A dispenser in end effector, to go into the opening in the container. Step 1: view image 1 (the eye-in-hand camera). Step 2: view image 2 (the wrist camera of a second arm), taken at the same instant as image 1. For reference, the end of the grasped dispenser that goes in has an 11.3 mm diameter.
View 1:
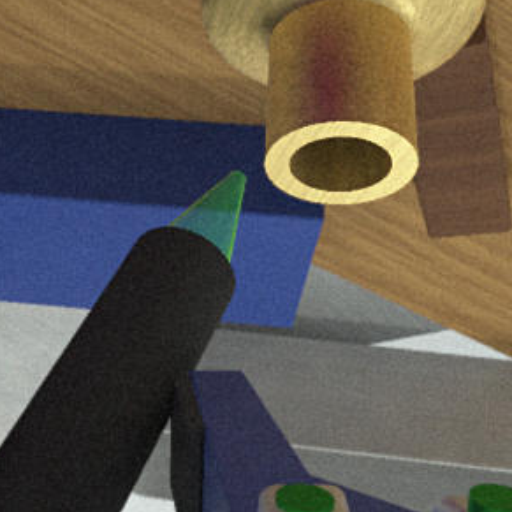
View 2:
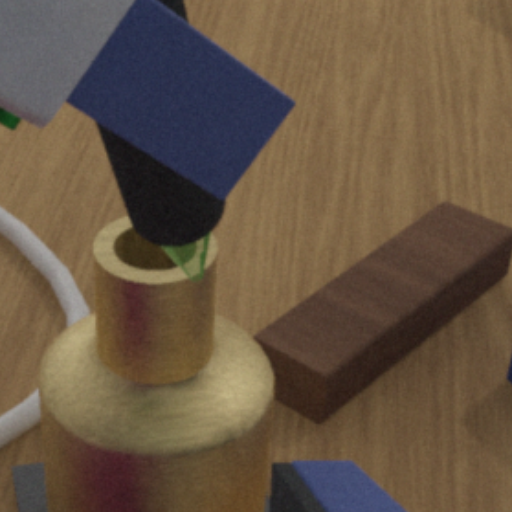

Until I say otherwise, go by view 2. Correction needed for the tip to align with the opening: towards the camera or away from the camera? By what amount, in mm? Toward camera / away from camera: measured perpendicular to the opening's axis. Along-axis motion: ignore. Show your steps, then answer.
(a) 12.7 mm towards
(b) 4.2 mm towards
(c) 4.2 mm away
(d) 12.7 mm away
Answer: View 2: tip at [195, 275], opening at [154, 246]
View 1: tip at [238, 176], opening at [340, 165]
Let g be the gap along the axis, d the offset away from view 2's camera, and s the offset to the right in view 2
s ≈ 6.8 mm
In view 2 it looks -4.7 mm out along the axis: 0.82 g + 0.58 d - 0.01 s = -4.7
In view 1 it looks -14.2 mm across the axis (right is positive): 0.79 d - 0.61 s = -14.2
Solving: g = 3.4 mm, d = -12.7 mm
Answer: d
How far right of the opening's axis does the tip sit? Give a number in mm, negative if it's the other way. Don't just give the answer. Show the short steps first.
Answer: Tip at [195, 275], opening at [154, 246]
Gap along the axis ≈ 3.2 mm
Pushed straight in, it lands at [195, 291]
Its miss has a component of 41.3 px right
Scale that way ≈ 6.03 px/mm
Offset = 41.3 / 6.03 = 6.8 mm
Answer: +6.8
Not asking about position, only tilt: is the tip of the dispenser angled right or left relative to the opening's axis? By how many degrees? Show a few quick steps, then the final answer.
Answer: Tip at [195, 275]
30 mm back along its center line: [168, 176]
If it were straight, that would be at [200, 111]
The difference has a component of 31.7 px left
At about 7.06 px/mm, that's 31.7 / 7.06 = 4.5 mm
Its rear end leans asin(4.5 / 30) = 9° that way, so its tip points right
Answer: right, 9°
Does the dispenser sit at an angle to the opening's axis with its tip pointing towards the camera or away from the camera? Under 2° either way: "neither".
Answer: away
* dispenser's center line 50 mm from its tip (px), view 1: [91, 426]
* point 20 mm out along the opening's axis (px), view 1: [341, 289]
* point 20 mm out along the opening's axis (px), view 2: [155, 146]
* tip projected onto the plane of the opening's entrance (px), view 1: [239, 158]
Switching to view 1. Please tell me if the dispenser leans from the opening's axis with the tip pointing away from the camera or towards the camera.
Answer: away
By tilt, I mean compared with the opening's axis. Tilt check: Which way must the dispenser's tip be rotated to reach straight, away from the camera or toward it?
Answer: The tip must be rotated 22° toward the camera.
